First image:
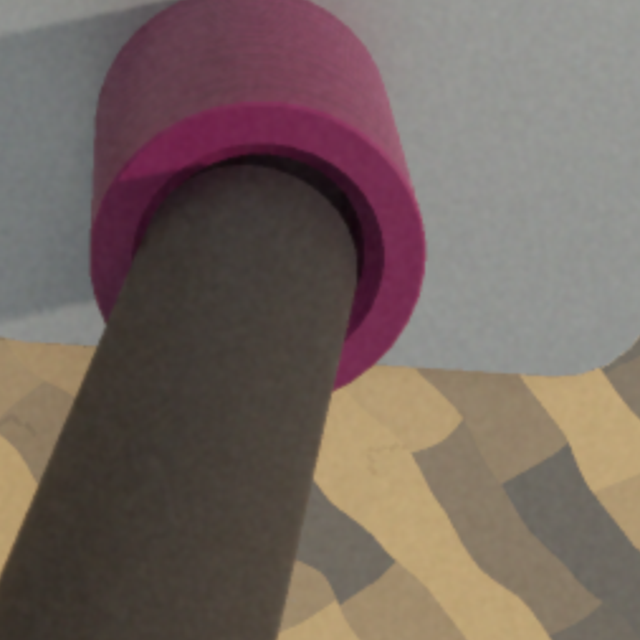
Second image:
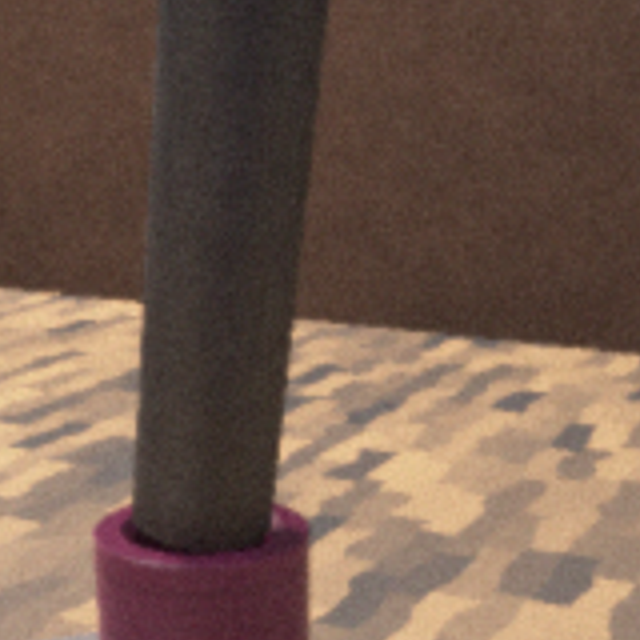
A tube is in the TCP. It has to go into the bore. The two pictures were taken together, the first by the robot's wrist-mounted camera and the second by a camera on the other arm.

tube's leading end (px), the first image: (249, 265)
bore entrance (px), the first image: (257, 261)
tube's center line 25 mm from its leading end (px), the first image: (214, 372)
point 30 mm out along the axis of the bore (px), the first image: (272, 387)
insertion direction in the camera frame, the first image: [0.01, -0.41, 0.91]
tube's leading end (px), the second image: (202, 516)
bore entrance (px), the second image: (202, 526)
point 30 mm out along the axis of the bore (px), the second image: (198, 350)
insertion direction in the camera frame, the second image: [-0.02, 0.92, 0.38]
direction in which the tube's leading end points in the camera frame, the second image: [-0.13, 0.85, 0.51]
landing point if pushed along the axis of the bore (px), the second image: (202, 529)
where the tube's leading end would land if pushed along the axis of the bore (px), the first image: (248, 257)
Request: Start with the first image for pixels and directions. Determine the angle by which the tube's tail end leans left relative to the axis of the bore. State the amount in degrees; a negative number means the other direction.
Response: 10.3
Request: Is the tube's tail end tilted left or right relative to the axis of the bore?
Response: left
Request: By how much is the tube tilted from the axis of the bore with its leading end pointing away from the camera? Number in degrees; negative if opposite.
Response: 0.0
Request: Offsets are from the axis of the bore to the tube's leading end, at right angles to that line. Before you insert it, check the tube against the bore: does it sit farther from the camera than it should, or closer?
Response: Closer
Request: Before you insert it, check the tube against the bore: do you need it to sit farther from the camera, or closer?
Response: Farther
